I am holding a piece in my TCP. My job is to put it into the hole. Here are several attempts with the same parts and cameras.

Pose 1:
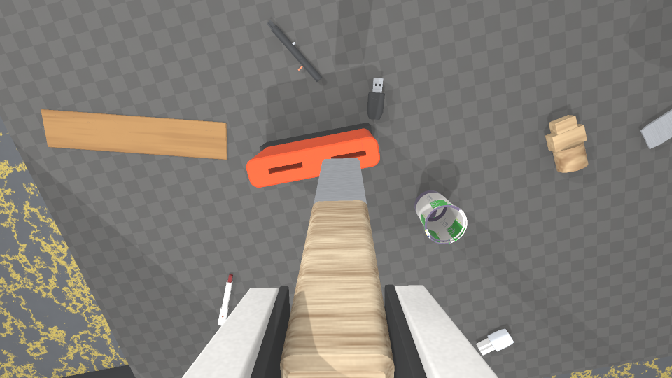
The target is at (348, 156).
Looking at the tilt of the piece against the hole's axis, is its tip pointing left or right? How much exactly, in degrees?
right, 1°

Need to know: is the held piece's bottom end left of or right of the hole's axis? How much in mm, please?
left, 5 mm

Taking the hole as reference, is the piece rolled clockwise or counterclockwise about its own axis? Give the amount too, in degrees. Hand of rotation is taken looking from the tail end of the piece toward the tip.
clockwise, 9°

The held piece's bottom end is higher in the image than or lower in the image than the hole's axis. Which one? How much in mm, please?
higher, 2 mm
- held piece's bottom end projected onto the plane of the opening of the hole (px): (340, 153)
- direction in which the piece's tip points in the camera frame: [0.02, -0.37, 0.93]

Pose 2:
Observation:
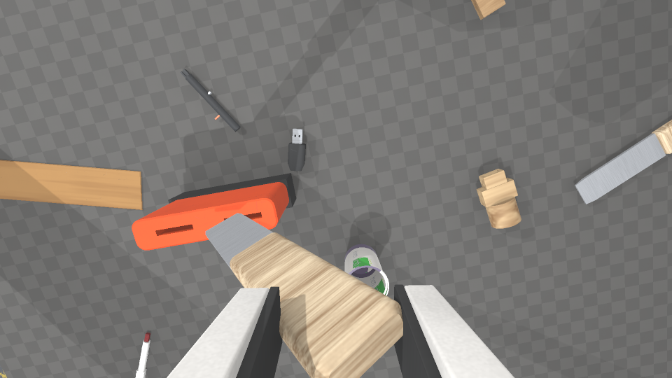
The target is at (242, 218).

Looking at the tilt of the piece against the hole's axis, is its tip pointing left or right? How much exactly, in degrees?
left, 30°

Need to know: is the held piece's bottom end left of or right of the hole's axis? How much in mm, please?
left, 10 mm

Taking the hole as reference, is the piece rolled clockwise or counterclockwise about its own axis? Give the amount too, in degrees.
counterclockwise, 15°

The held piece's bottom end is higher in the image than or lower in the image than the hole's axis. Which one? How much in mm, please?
0 mm
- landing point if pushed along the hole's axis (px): (226, 218)
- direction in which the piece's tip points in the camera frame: [-0.50, -0.08, 0.86]

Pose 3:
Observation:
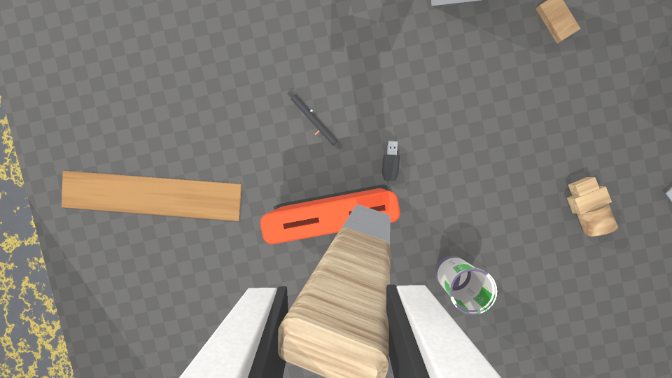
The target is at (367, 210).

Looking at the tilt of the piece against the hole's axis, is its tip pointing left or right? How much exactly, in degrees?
right, 8°

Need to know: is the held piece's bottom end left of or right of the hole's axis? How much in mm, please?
right, 4 mm

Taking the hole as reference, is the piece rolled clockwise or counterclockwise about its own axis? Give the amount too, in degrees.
clockwise, 28°

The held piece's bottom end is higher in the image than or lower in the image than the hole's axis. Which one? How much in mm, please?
higher, 1 mm
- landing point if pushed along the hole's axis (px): (372, 209)
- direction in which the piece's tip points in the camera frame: [0.17, -0.13, 0.98]

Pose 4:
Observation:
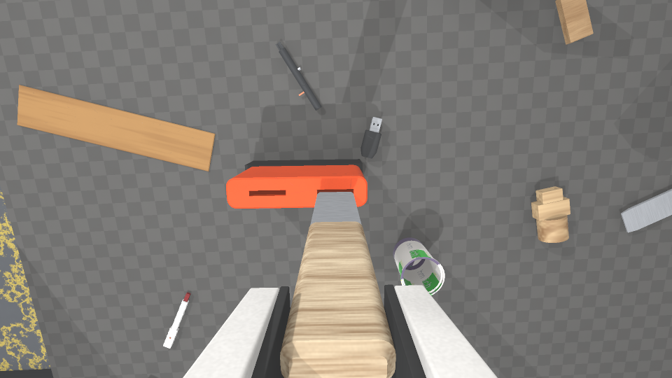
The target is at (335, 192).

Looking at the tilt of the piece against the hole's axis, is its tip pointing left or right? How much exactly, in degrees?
0°

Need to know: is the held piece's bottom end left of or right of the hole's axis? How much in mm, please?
0 mm

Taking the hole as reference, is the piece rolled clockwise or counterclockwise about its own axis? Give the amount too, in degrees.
0°

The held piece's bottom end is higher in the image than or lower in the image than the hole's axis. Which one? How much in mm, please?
0 mm
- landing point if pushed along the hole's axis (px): (335, 192)
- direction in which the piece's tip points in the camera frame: [-0.01, -0.21, 0.98]

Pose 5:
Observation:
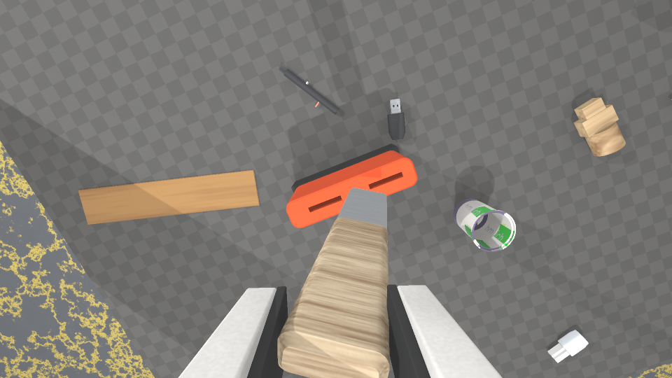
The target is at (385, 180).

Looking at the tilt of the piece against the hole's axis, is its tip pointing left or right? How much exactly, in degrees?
right, 8°

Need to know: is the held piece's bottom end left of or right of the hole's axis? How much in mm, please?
left, 13 mm

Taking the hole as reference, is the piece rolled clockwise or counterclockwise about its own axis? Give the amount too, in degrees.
clockwise, 31°

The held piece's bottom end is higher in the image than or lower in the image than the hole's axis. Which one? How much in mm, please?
lower, 5 mm
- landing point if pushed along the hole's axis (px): (367, 187)
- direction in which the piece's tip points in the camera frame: [0.15, -0.22, 0.96]

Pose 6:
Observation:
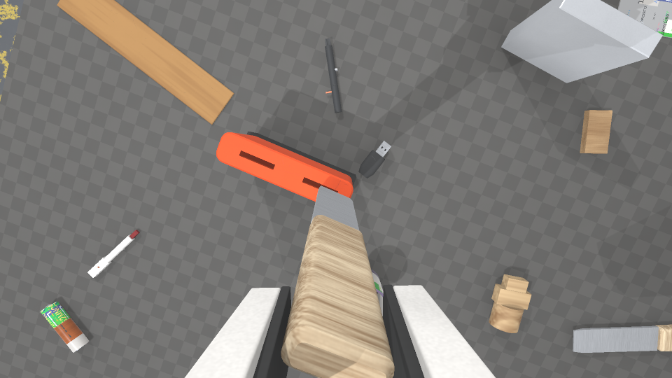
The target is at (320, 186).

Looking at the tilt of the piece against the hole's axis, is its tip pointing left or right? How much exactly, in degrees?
left, 2°

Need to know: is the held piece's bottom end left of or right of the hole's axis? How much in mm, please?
right, 10 mm

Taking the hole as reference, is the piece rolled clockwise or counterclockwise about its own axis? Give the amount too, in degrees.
clockwise, 1°

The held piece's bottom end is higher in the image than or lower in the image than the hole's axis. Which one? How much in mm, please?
lower, 4 mm
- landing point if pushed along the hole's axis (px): (335, 192)
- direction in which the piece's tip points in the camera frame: [-0.01, -0.21, 0.98]

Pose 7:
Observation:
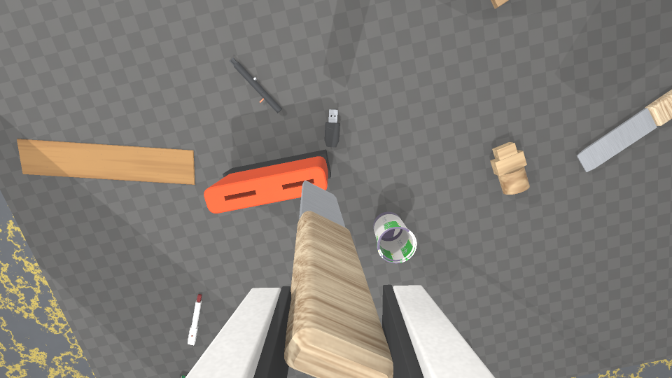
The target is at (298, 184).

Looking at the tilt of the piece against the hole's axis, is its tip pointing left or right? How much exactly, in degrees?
left, 4°

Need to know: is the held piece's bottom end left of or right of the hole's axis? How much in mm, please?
right, 17 mm

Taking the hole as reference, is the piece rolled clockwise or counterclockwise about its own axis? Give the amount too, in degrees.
clockwise, 40°

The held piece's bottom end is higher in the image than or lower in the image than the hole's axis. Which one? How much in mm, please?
higher, 5 mm
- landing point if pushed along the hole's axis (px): (320, 177)
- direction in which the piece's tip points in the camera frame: [-0.08, -0.23, 0.97]

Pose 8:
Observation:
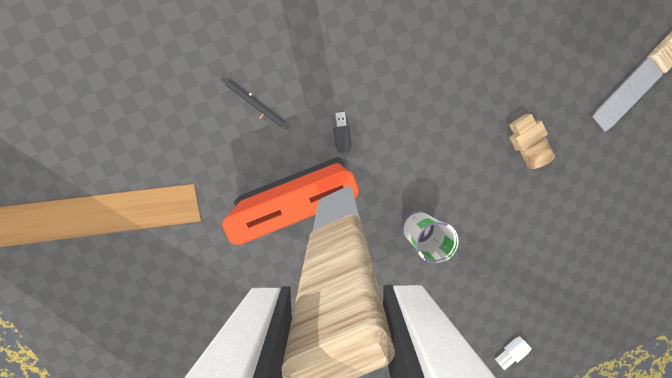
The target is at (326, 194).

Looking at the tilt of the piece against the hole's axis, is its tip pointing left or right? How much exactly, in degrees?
right, 6°

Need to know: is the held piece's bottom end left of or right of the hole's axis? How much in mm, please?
right, 5 mm

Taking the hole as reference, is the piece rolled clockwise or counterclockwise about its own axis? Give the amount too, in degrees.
counterclockwise, 5°

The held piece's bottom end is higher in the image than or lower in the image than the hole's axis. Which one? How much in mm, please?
higher, 2 mm
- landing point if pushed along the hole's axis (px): (334, 191)
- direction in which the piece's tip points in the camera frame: [-0.01, -0.21, 0.98]
